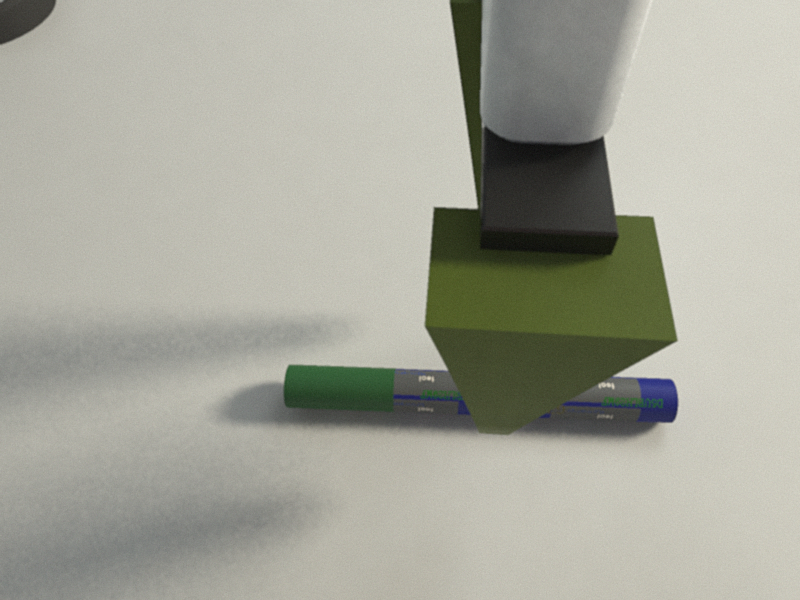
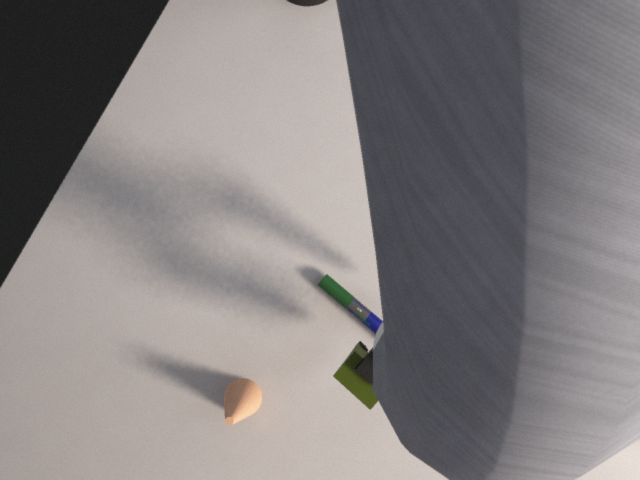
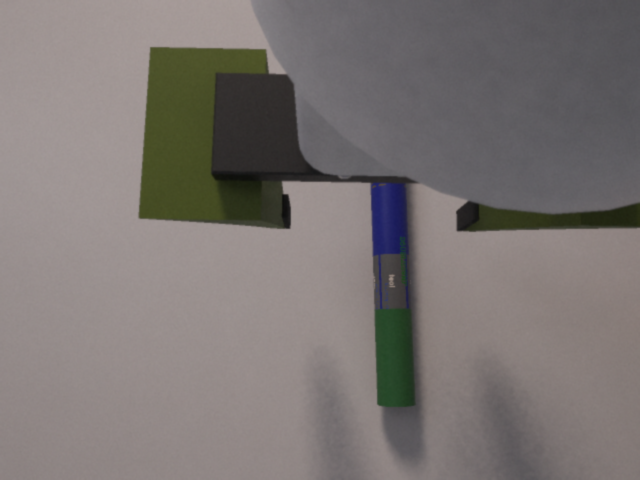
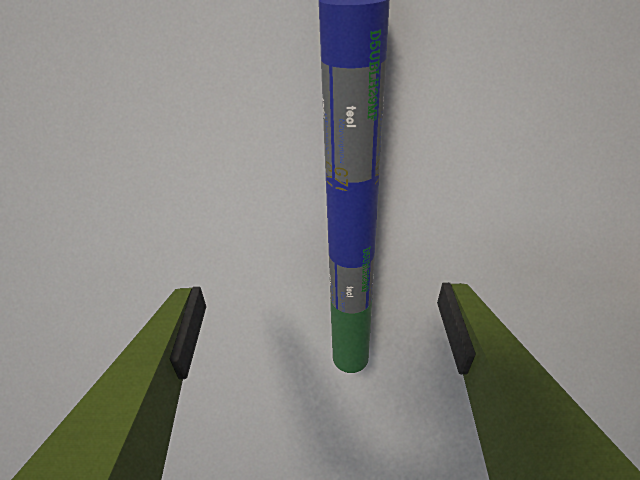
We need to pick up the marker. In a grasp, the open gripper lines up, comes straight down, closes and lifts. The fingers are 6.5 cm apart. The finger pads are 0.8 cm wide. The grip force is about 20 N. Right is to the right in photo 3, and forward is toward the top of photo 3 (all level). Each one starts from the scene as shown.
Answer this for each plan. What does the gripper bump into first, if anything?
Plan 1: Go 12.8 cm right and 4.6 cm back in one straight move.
The cone
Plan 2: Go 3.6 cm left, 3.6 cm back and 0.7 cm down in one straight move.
Nothing
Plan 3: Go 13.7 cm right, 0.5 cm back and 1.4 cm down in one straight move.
Nothing
